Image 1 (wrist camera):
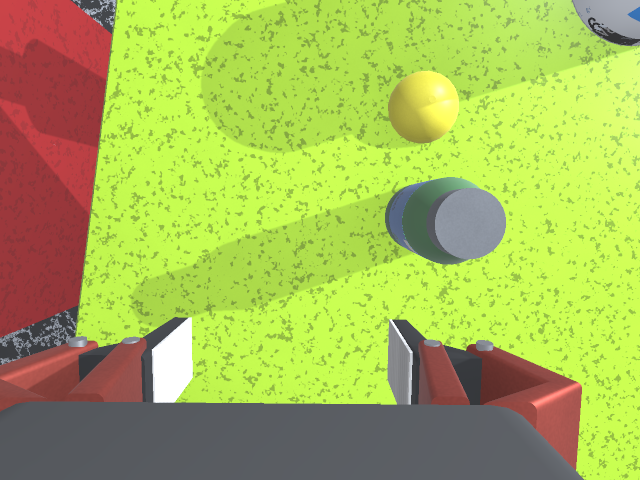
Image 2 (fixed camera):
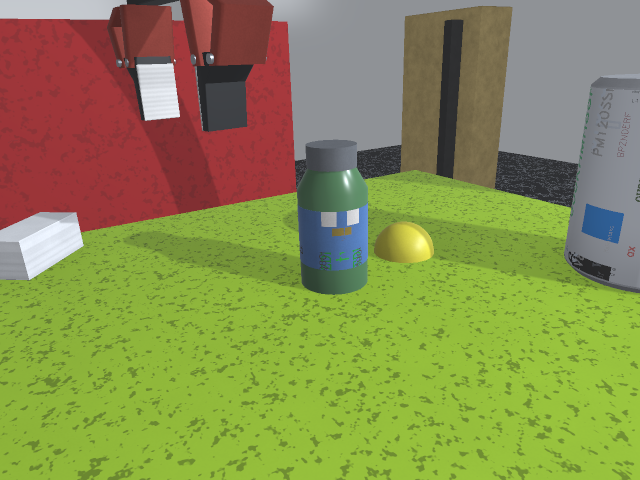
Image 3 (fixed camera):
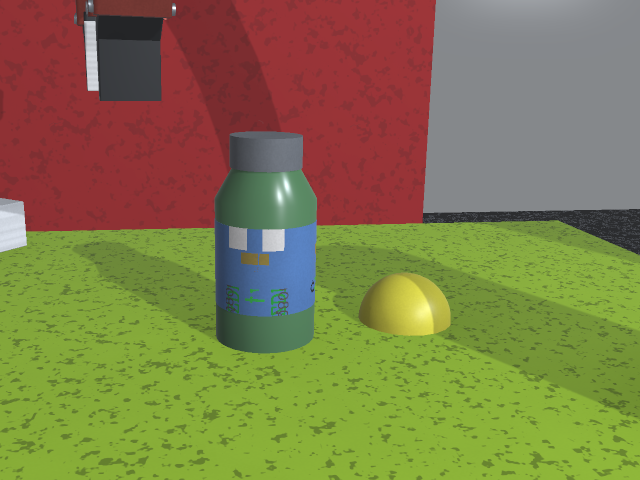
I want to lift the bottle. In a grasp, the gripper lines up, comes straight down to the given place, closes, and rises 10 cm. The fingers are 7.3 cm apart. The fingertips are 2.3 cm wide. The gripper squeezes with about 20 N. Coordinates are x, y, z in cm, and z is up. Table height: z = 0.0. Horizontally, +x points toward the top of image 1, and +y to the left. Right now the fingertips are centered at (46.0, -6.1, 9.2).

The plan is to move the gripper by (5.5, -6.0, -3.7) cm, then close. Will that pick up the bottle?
Yes

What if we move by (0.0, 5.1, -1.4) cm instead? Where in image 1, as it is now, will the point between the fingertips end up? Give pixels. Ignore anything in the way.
(167, 336)

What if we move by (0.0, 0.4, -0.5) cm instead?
(279, 343)

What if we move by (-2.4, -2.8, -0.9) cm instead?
(361, 399)

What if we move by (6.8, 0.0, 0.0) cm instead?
(288, 162)

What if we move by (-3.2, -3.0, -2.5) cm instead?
(362, 399)

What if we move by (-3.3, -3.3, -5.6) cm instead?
(360, 370)

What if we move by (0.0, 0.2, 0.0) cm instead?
(284, 348)

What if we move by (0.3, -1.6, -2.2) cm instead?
(332, 322)
